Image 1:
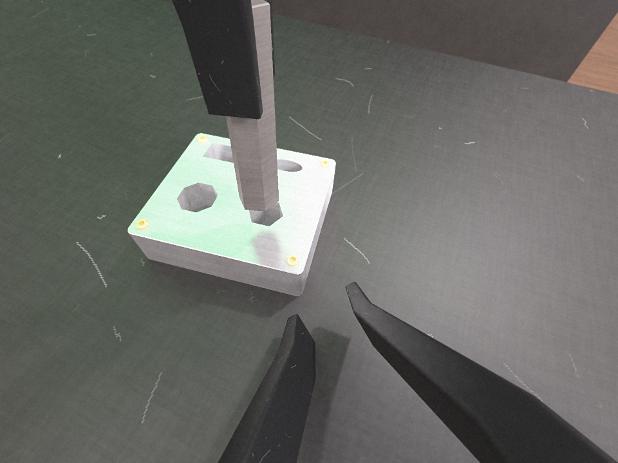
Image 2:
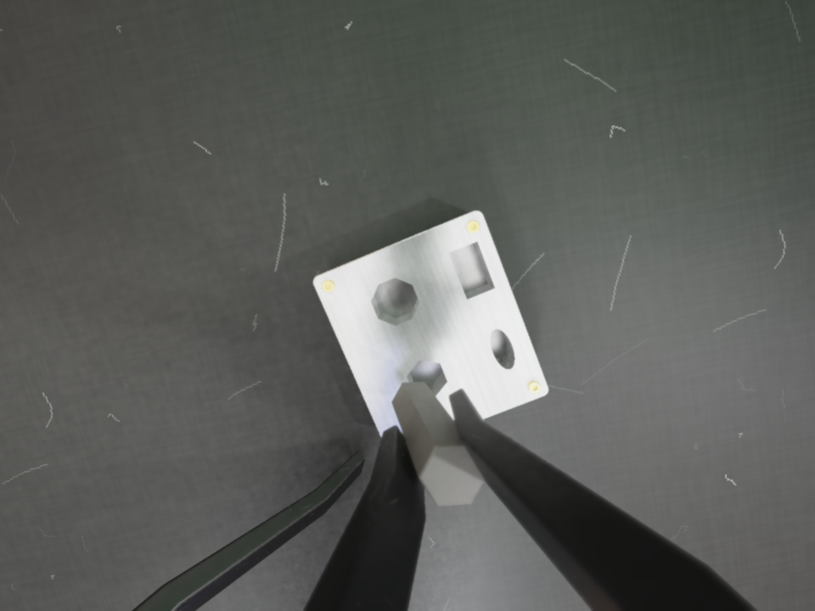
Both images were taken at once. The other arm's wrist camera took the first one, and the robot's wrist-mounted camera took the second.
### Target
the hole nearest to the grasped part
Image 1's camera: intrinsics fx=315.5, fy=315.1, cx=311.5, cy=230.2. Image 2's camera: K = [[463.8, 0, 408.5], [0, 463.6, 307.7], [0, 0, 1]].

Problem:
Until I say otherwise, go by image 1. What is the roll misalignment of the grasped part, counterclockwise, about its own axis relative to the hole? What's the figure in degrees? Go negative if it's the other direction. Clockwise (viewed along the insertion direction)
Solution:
8
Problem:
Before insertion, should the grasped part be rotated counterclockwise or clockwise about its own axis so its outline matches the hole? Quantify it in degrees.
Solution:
clockwise, 8°
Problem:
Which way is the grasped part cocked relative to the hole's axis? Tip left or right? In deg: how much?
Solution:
left, 2°
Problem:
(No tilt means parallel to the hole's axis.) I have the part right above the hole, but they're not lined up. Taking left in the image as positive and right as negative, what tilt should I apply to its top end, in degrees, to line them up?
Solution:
2°
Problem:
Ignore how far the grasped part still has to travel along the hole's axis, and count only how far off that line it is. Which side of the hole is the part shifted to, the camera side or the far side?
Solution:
The camera side, 6.3 mm.
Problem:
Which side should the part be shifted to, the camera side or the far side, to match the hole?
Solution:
The far side, 6.3 mm.
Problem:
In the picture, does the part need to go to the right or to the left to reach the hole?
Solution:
It needs to go to the right.
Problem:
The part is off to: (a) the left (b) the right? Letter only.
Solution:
a
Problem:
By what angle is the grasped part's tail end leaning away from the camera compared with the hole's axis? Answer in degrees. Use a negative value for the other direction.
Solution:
9
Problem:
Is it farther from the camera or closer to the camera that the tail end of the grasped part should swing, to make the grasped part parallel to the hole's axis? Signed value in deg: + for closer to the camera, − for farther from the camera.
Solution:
9
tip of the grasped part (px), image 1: [259, 199]
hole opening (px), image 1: [265, 212]
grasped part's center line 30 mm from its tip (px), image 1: [252, 133]
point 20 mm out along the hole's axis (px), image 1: [261, 182]
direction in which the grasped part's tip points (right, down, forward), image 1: [-0.04, 0.70, 0.71]
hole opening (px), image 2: [427, 379]
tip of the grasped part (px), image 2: [413, 400]
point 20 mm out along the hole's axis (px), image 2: [429, 395]
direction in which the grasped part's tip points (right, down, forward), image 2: [-0.13, -0.06, 0.99]
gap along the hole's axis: 16.6 mm
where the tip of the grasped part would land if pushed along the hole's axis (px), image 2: [413, 386]
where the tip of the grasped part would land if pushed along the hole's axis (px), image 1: [262, 223]
